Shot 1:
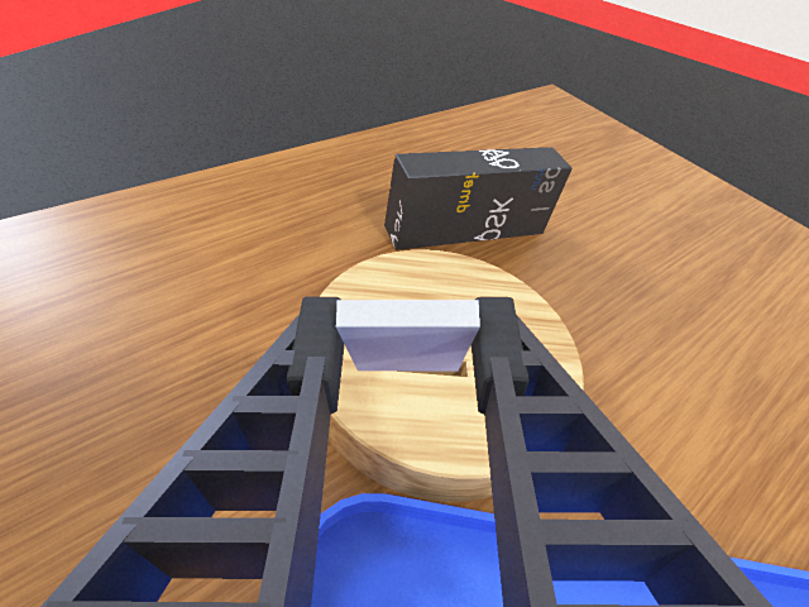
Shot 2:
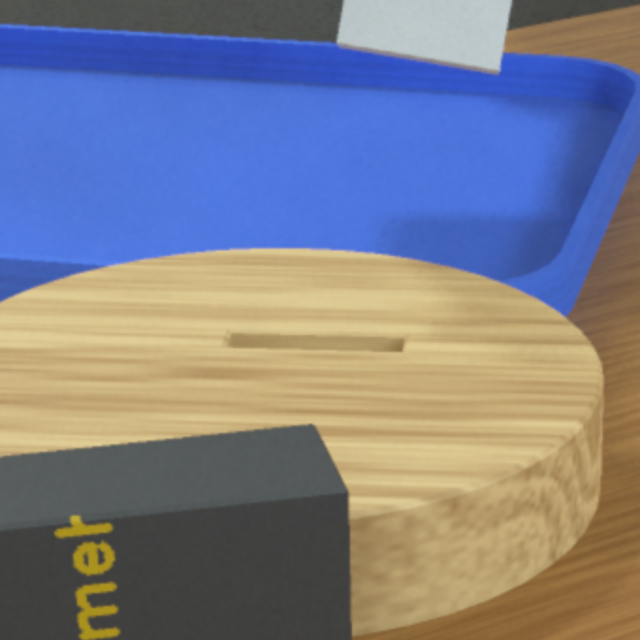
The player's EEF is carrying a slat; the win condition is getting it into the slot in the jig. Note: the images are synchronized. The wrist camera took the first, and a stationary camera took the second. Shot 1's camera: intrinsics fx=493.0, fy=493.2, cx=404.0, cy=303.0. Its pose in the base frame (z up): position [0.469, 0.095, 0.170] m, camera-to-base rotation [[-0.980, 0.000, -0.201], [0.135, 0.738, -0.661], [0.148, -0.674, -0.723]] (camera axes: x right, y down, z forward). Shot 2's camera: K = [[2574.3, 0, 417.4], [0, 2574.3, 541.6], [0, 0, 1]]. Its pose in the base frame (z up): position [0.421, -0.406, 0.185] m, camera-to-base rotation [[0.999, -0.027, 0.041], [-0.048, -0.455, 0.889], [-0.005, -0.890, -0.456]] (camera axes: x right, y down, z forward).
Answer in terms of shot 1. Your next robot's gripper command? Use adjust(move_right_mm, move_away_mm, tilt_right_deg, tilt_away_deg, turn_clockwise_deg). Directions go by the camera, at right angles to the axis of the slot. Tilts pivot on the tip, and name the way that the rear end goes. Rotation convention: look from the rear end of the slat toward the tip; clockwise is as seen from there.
adjust(7.1, 31.5, 2, 26, 1)

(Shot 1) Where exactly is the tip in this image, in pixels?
(407,361)

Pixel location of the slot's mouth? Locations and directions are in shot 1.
(429,365)

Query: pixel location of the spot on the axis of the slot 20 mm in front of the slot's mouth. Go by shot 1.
(440,331)

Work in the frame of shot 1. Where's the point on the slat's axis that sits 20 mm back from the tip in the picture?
(407,344)

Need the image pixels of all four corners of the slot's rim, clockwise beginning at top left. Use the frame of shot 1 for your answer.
(391,354), (466,360), (468,376), (391,369)

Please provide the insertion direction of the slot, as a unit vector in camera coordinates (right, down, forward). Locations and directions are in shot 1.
[-0.15, 0.67, 0.72]

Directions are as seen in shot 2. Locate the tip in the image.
(418,59)

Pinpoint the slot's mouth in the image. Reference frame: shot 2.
(315,339)

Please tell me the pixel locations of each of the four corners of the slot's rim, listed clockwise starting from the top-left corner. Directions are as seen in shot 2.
(231,329), (405,334), (401,350), (225,345)

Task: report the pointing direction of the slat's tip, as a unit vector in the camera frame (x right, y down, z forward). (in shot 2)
[-0.17, 0.98, 0.06]

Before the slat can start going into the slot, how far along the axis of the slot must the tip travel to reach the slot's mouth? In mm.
39.6 mm

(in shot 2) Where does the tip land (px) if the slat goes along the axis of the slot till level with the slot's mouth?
(419,279)

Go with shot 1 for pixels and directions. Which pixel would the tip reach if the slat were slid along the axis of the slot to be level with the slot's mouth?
(389,431)

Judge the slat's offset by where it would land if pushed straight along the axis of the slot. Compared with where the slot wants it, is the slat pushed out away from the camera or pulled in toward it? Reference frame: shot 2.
Pushed out

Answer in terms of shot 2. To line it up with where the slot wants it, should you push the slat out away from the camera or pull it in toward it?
Pull in
